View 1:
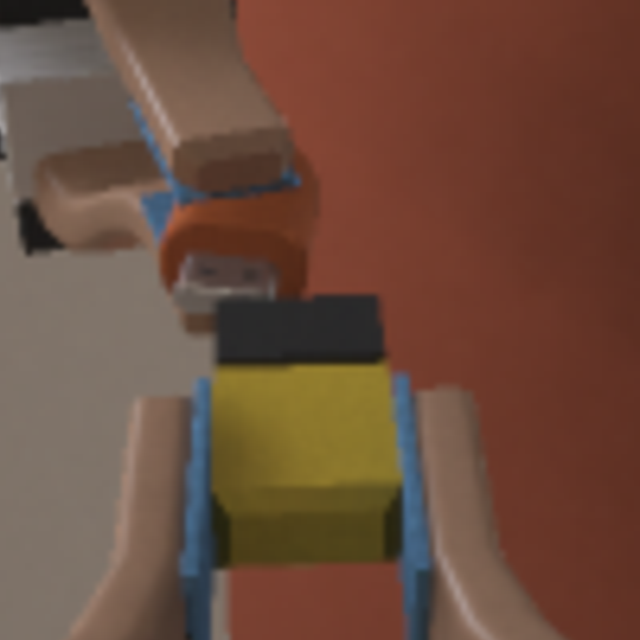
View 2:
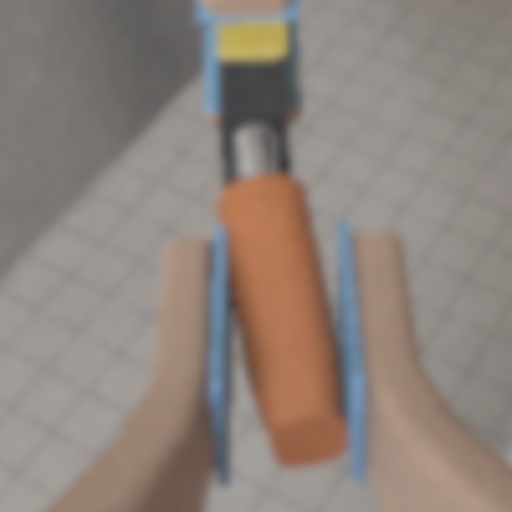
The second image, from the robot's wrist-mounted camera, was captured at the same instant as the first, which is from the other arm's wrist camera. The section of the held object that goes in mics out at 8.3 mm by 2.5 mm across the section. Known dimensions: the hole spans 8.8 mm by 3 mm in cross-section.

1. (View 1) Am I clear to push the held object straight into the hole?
No. Tilt the held object's back end 6° left and 8° towards the camera, pivoting on its leading end. Twist it 6° clockwise, as seen from its back end. Move the held object 6.0 mm right. Then push it straight in.

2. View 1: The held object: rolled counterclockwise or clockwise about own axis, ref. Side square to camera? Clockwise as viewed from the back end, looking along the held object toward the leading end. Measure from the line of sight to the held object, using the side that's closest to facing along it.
Clockwise

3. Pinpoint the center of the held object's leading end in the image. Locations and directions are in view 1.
[222, 303]

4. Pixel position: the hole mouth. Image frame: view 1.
[297, 333]

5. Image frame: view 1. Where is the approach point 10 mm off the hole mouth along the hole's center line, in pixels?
[294, 265]

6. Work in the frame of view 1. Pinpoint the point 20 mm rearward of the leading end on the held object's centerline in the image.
[248, 210]

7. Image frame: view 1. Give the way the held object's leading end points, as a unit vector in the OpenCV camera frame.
[-0.06, 0.39, -0.92]

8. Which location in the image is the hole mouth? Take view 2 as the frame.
[256, 158]

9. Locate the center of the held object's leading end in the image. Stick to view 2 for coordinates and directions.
[252, 150]

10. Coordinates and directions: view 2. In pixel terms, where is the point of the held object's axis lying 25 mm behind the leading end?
[299, 387]

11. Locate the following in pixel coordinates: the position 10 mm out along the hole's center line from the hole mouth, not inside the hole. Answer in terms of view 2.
[257, 236]

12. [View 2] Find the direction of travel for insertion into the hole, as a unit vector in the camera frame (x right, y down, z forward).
[-0.04, -0.71, 0.70]

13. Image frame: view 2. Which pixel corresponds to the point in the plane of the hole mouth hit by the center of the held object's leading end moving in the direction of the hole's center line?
[251, 118]

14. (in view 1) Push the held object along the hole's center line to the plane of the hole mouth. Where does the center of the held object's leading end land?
[222, 334]

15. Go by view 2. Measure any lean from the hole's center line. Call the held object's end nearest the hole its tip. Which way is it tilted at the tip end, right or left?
left

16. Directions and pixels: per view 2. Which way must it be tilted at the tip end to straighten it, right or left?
right
